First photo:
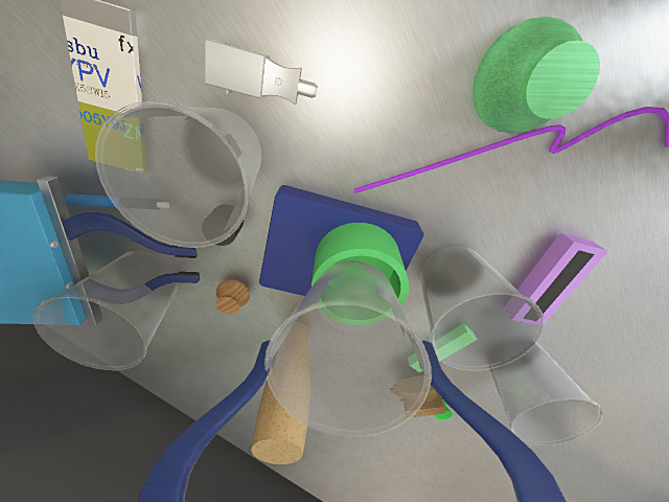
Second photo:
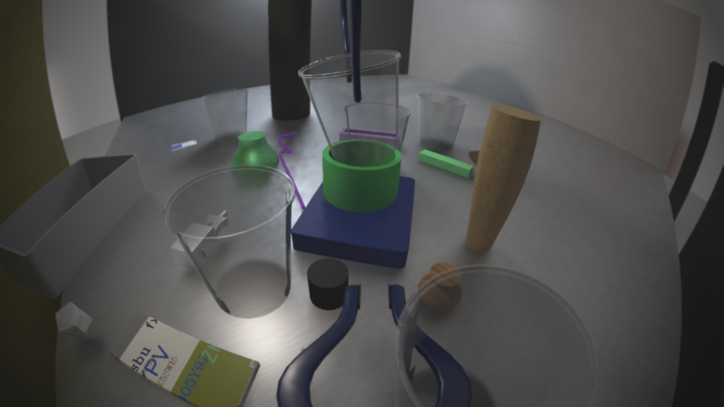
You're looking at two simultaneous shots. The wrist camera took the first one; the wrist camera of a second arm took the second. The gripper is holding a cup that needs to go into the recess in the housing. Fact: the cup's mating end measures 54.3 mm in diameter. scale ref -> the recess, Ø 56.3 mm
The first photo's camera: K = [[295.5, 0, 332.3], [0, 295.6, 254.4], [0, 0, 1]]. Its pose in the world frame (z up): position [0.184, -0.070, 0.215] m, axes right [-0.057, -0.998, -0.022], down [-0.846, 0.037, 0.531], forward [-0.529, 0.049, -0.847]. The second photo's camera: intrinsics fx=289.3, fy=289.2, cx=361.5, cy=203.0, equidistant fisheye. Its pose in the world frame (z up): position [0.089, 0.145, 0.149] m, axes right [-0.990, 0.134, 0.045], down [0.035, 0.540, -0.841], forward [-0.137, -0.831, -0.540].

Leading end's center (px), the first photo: [352, 298]
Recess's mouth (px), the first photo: [359, 290]
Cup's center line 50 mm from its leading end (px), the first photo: [348, 344]
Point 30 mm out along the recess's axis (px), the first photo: [362, 321]
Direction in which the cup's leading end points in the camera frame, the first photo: [0.11, -0.34, 0.94]
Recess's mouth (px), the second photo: [362, 152]
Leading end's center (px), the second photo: [365, 147]
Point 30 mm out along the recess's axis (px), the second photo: [363, 118]
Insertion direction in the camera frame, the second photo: [-0.05, 0.84, 0.54]
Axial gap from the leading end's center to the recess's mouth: 6.4 mm
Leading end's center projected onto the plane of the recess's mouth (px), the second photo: [364, 154]
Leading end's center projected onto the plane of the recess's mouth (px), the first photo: [352, 292]
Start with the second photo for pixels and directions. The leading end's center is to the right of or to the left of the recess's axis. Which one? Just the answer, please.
Right
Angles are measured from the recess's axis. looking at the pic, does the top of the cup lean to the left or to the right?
left
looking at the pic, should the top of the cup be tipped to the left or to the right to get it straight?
right
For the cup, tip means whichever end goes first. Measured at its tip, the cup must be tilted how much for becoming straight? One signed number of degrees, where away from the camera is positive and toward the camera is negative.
-6°
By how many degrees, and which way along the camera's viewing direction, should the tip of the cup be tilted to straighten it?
6° toward the camera
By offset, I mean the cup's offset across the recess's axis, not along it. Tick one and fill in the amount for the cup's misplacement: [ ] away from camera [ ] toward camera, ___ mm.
Toward camera, 4.7 mm
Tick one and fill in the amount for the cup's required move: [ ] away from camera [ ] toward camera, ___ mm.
Away from camera, 4.7 mm
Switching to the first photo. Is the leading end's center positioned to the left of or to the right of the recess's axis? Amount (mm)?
Left, 5.0 mm
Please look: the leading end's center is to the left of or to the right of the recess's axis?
Left
